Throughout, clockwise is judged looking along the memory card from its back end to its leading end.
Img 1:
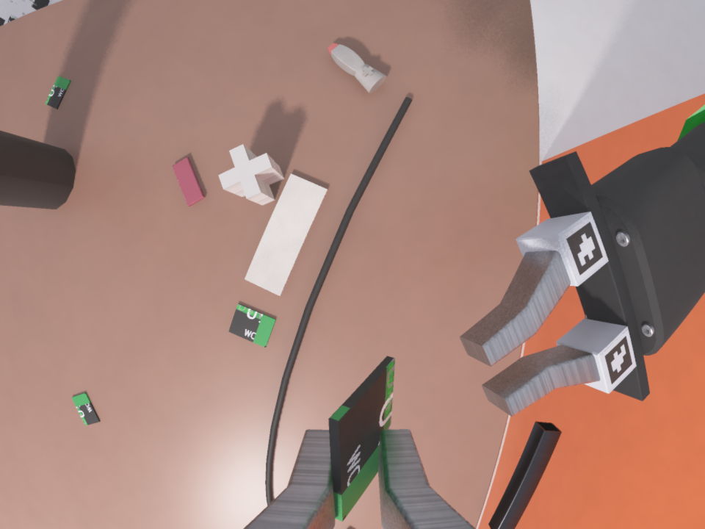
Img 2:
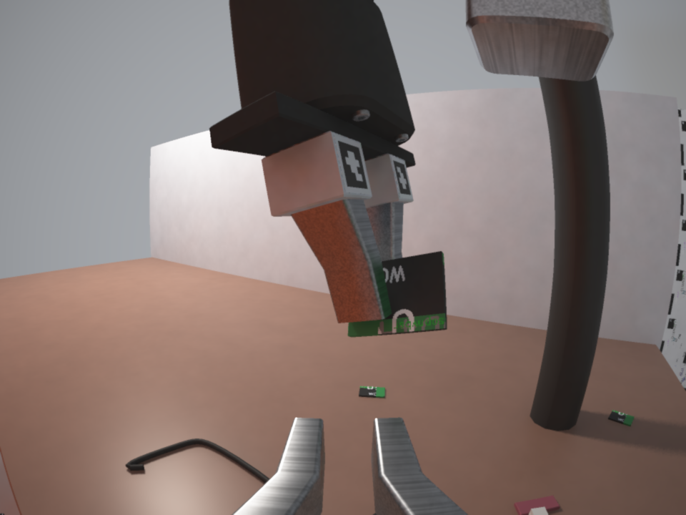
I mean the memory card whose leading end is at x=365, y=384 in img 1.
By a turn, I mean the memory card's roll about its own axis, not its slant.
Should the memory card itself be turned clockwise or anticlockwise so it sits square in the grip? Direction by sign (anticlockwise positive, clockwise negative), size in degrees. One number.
-29
